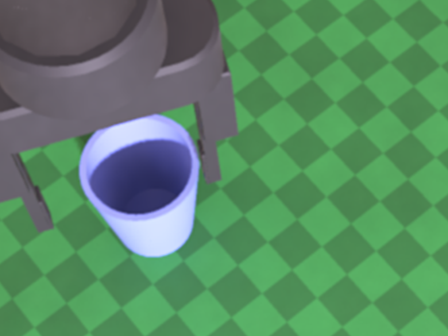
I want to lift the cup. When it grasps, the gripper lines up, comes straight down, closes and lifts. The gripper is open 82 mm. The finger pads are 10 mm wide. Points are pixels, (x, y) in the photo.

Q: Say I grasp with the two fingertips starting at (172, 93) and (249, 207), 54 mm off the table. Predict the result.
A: The fingers miss it, and close on air.
